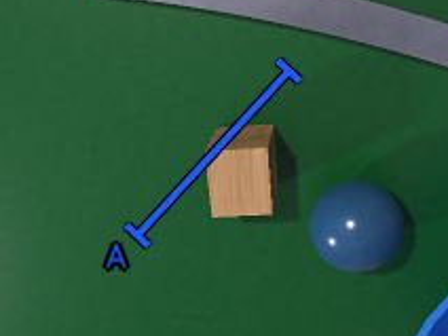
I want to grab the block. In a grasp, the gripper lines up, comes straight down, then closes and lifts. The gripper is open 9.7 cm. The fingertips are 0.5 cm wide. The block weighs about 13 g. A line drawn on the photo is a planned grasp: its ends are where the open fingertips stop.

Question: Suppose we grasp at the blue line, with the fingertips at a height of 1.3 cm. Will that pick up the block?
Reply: No.
